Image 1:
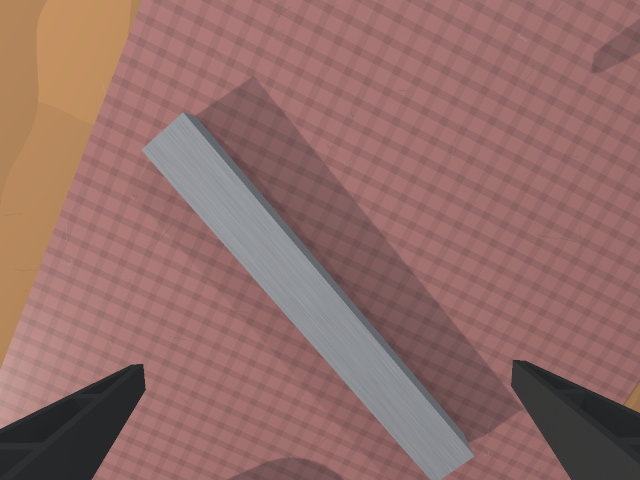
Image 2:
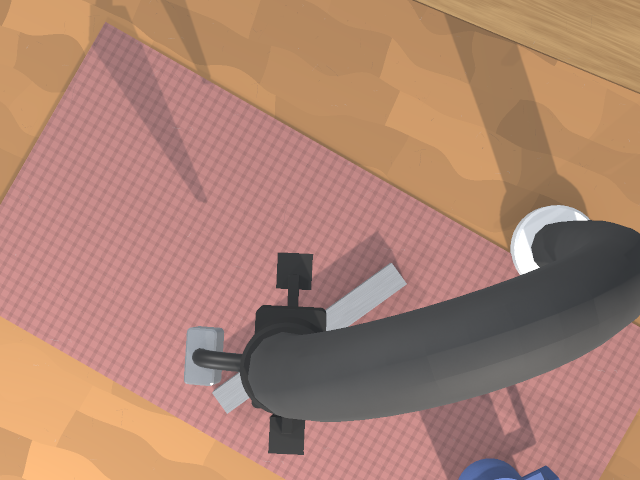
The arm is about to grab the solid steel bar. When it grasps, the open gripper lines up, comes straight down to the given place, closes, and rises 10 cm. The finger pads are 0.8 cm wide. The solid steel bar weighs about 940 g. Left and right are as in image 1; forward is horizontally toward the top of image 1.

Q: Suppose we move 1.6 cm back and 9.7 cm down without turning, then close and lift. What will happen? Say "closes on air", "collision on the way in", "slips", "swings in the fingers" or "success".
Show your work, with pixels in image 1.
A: Open fingertips: [219, 314] and [431, 311]
Their height above the table: 1.5 cm
Way in: clear.
The fingers overlap it by 0.5 cm from their tips.
They meet a corner or a slope.
That's too steep for friction to hold.
Answer: slips

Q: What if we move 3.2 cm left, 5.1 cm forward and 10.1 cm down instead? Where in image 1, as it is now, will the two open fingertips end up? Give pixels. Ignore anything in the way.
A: [151, 181] and [371, 177]

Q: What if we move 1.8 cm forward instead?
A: [139, 319] and [517, 315]

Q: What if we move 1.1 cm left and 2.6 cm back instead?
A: [114, 455] and [467, 452]

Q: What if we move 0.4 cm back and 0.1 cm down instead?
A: [147, 387] and [508, 384]

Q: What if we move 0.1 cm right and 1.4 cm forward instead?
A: [143, 332] and [518, 328]

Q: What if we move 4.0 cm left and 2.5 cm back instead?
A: [21, 452] and [373, 449]

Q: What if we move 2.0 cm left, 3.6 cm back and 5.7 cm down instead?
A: [154, 390] and [404, 387]

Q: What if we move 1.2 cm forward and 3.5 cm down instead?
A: [178, 299] and [476, 296]
